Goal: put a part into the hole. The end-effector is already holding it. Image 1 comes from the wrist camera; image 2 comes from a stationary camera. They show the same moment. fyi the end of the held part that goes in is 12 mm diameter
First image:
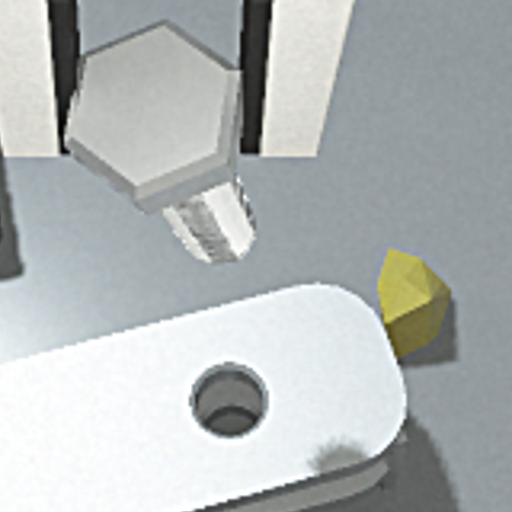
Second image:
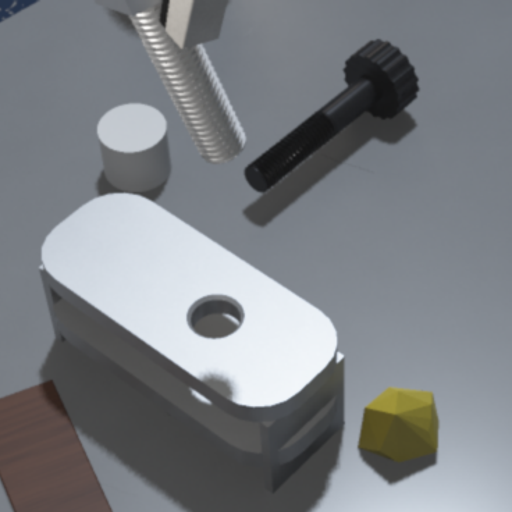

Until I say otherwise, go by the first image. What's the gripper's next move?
Tilt the part's top 6° to the right and 14° further from the camera, pivoting on its tip. Move the part 0.7 mm to the left and 6.9 mm nearer to the camera. Then push it straight in.
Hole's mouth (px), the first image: x=229, y=400
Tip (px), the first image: x=219, y=228
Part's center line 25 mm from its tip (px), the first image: x=197, y=189
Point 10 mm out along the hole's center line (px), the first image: x=227, y=381
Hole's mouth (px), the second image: x=215, y=316
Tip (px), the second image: x=223, y=146
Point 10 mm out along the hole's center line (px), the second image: x=212, y=292
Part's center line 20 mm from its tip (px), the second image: x=195, y=89
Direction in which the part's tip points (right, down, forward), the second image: [0.27, 0.51, 0.82]
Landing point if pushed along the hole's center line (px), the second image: x=237, y=305
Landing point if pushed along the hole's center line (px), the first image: x=230, y=366
